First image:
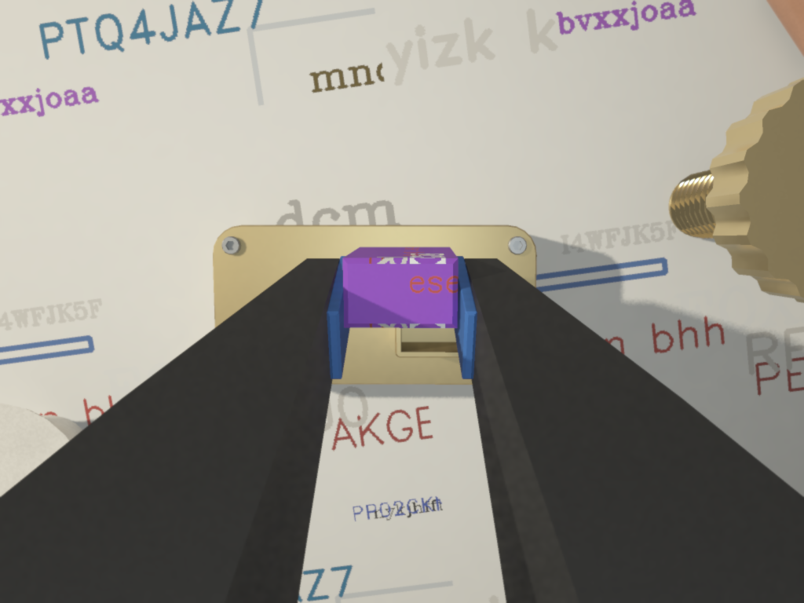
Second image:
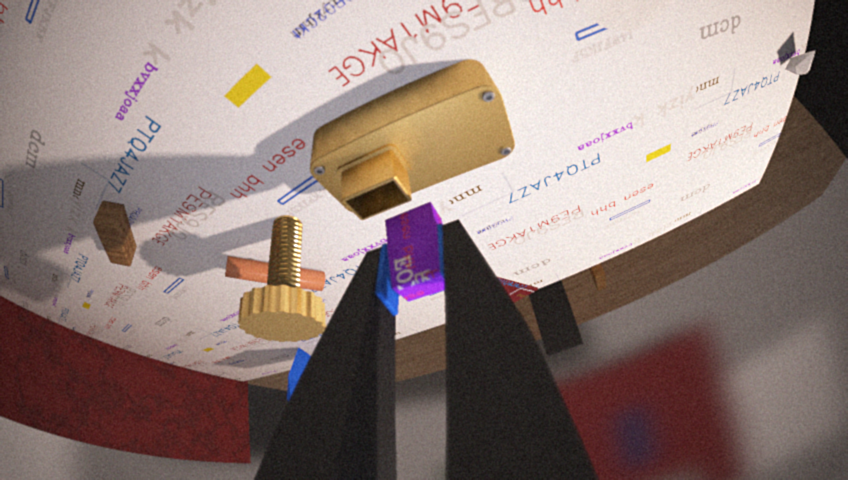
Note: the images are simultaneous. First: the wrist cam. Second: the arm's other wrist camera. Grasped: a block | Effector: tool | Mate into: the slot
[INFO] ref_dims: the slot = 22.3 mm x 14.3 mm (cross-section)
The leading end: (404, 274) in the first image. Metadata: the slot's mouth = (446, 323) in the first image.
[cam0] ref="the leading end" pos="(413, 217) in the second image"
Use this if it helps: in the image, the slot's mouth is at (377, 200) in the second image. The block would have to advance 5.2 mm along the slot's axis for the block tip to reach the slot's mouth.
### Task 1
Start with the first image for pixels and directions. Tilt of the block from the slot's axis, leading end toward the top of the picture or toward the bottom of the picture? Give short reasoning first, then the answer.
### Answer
Leading end at (404, 274)
30 mm back along its center line: (400, 290)
If it were straight, that would be at (403, 282)
The difference has a component of 8.1 px toward the bottom of the picture
At about 5.36 px/mm, that's 8.1 / 5.36 = 1.5 mm
Its rear end leans asin(1.5 / 30) = 3° that way, so its leading end points toward the top of the picture
=> Up
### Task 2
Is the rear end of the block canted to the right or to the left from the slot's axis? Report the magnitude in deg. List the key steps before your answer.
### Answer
Leading end at (404, 274)
30 mm back along its center line: (400, 290)
If it were straight, that would be at (403, 282)
The difference has a component of 2.6 px to the left
At about 5.37 px/mm, that's 2.6 / 5.37 = 0.5 mm
Its rear end leans asin(0.5 / 30) = 1° that way, so its leading end points to the right
=> Left, 1°
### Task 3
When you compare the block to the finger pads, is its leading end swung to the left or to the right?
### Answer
Right
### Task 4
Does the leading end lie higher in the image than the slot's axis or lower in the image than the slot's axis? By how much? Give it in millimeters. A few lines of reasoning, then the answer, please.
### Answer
Leading end at (404, 274), slot at (446, 323)
Gap along the axis ≈ 5.2 mm
Pushed straight in, it lands at (405, 272)
Its miss has a component of 50.5 px toward the top of the picture
Scale that way ≈ 4.1 px/mm
Offset = 50.5 / 4.1 = 12.3 mm
=> Higher, 12.3 mm
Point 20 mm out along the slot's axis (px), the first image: (452, 335)
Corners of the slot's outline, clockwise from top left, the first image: (400, 294), (492, 294), (491, 352), (400, 352)
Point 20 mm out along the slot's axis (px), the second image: (381, 240)
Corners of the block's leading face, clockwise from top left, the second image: (387, 218), (428, 201), (438, 216), (399, 232)
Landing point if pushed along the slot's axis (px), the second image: (411, 207)
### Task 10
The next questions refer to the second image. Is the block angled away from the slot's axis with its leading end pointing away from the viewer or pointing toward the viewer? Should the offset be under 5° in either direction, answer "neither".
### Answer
neither
